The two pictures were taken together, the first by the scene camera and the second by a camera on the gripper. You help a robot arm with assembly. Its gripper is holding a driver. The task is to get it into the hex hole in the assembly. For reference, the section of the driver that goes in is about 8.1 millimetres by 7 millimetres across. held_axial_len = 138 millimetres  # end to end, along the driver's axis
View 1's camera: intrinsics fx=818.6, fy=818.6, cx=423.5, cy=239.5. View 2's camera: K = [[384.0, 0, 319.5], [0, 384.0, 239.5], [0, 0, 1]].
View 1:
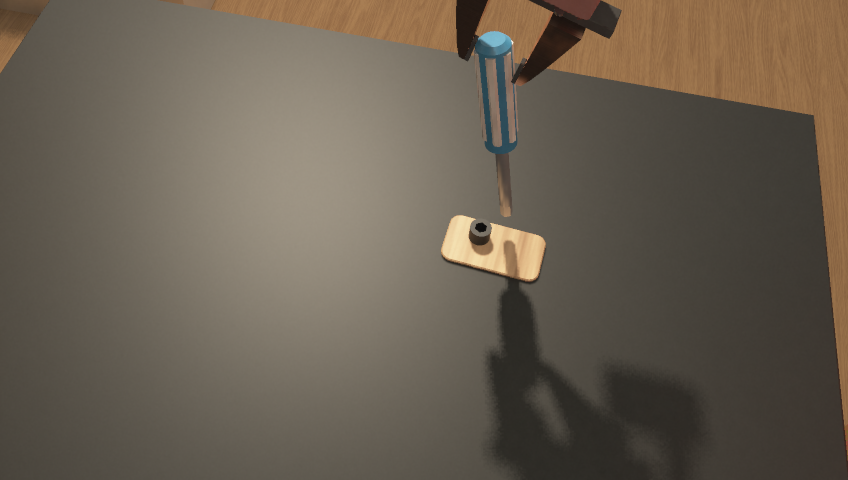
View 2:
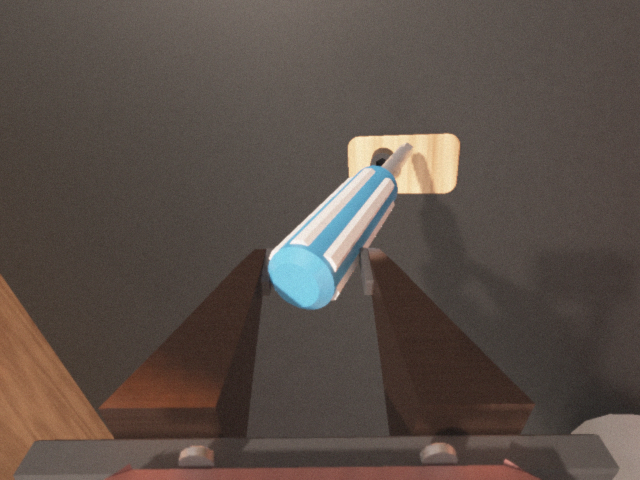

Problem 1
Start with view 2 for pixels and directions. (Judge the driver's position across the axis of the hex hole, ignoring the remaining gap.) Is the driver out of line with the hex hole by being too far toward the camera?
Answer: Yes
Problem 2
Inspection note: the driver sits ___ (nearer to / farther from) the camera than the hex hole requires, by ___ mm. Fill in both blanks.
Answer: Nearer to, 12 mm
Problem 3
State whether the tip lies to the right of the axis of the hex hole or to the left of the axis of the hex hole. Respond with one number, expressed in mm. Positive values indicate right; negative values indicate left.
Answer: 13
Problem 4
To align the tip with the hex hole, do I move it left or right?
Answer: left
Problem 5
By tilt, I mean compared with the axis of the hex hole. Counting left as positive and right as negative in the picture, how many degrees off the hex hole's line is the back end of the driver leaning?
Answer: 12°
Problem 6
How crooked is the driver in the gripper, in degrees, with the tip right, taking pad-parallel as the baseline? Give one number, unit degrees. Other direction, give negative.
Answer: 24
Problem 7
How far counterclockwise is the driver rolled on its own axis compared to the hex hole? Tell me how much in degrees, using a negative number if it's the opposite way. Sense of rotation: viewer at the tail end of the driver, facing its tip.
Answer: -5
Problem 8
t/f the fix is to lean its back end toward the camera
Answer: false
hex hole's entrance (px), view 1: (480, 227)
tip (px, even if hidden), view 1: (506, 213)
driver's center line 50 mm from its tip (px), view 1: (502, 158)
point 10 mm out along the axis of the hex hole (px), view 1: (482, 218)
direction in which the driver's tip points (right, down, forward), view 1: [0.13, 0.63, 0.77]
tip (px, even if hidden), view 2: (406, 149)
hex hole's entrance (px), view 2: (382, 164)
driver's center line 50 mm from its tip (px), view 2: (383, 178)
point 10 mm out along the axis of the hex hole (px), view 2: (381, 170)
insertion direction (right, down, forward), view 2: [0.19, -0.50, 0.84]
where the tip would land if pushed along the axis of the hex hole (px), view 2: (406, 145)
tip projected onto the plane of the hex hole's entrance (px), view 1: (505, 219)
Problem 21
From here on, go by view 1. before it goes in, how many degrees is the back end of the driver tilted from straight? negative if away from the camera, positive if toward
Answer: -4°
